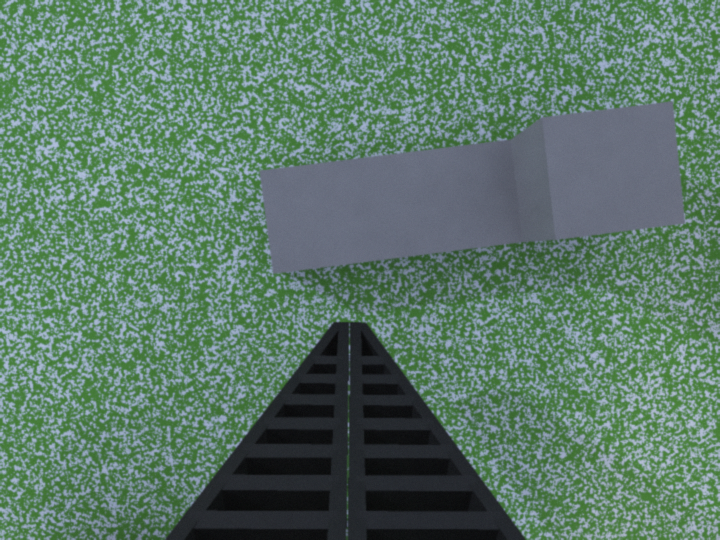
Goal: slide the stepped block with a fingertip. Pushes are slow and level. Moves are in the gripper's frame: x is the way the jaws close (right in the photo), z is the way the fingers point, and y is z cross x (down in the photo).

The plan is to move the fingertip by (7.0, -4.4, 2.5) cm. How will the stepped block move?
It slides, and turns counterclockwise by about 20° (seen from above).

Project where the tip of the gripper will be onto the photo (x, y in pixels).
(583, 175)

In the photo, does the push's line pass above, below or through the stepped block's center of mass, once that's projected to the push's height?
Below it
